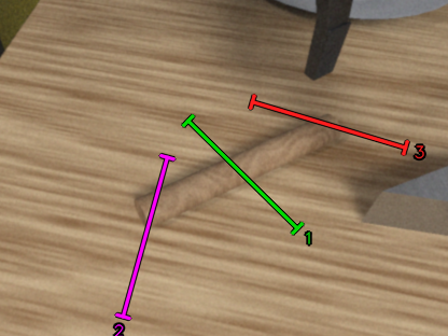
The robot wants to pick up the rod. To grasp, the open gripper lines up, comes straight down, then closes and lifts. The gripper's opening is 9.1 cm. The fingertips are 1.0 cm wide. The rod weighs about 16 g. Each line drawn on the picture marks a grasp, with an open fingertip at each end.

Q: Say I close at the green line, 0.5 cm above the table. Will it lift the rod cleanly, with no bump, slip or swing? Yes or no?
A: Yes
